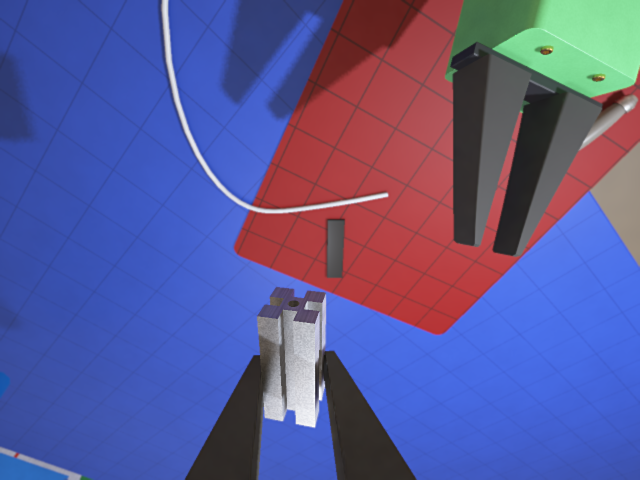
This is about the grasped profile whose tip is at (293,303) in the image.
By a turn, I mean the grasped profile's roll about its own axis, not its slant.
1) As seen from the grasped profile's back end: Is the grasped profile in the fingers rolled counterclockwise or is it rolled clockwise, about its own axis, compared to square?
Counterclockwise
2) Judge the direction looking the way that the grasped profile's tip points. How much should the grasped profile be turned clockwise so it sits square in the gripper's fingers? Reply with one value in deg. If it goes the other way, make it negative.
17
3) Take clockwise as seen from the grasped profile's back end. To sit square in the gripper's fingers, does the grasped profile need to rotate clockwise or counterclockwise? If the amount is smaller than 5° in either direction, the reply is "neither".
Clockwise
